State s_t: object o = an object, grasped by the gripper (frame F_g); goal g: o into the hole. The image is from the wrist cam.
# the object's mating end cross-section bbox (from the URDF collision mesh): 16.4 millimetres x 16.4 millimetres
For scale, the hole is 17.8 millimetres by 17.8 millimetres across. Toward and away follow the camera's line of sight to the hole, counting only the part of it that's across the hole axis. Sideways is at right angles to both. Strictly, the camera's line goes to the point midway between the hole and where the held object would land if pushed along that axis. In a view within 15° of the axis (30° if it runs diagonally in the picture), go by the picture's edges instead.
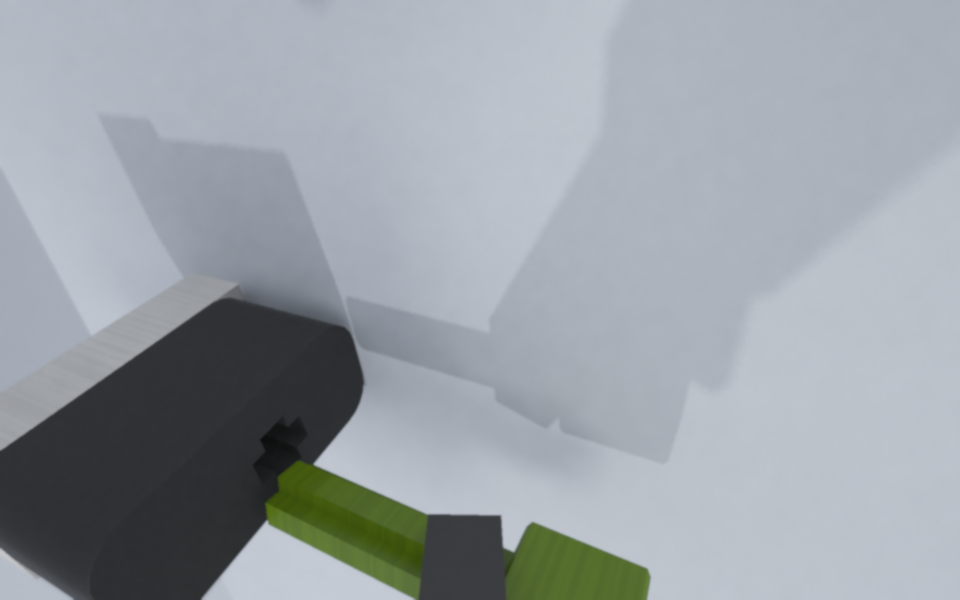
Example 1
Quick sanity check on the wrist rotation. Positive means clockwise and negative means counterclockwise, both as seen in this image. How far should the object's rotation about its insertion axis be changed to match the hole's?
-15°

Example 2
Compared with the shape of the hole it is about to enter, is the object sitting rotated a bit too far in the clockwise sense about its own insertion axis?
Yes

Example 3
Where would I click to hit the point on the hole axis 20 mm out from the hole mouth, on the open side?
(341, 472)

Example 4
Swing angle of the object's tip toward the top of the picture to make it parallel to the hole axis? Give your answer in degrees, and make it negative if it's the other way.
-1

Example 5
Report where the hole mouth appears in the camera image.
(281, 449)

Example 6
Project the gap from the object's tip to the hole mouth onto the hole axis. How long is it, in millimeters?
4.0 mm

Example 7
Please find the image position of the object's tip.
(287, 491)

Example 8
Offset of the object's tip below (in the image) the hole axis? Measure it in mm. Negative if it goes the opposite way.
+9.0

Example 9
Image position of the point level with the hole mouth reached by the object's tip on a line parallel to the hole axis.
(276, 486)

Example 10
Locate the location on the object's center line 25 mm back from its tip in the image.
(364, 527)

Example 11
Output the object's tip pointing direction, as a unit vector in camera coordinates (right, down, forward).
[-0.90, -0.23, 0.36]

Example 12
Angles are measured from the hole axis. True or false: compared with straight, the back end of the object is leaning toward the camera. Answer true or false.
false

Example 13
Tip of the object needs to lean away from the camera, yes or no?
Yes
